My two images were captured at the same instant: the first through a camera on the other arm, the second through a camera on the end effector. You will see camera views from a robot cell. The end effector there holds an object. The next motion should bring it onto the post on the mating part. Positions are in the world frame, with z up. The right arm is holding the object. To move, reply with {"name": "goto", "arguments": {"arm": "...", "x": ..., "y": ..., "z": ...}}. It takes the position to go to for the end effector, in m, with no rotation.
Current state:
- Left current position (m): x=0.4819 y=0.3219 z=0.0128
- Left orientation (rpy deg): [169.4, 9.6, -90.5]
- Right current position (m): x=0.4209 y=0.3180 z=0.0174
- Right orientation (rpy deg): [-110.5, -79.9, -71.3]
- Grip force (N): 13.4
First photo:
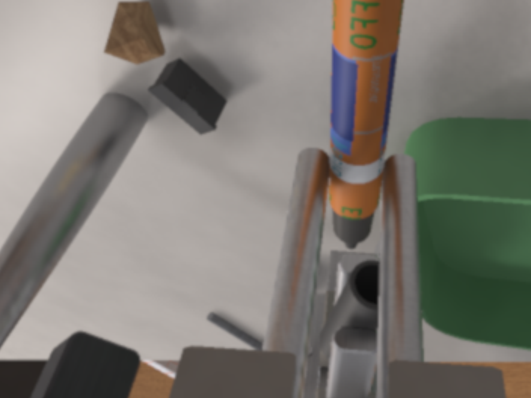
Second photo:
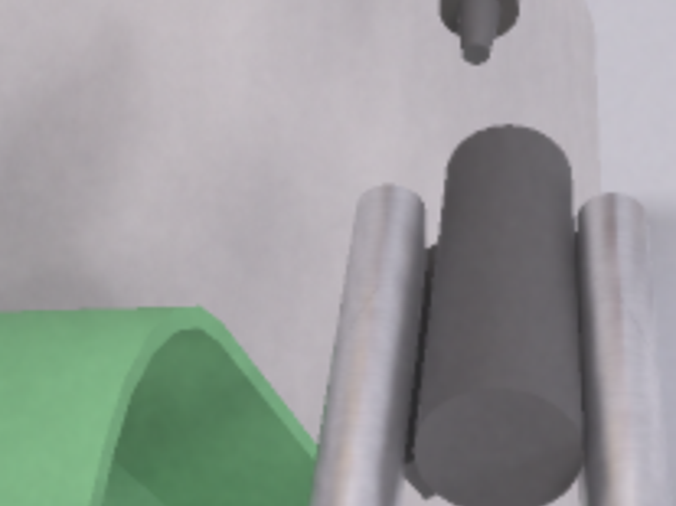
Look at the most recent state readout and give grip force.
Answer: 13.4 N
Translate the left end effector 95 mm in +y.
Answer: {"name": "goto", "arguments": {"arm": "left", "x": 0.4819, "y": 0.4169, "z": 0.0128}}
